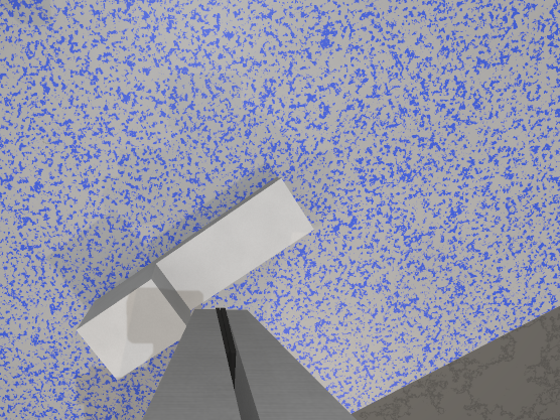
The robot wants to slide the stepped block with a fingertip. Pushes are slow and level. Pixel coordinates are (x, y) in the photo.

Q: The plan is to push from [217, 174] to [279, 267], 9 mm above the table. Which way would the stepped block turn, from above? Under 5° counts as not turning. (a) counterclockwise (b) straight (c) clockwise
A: c
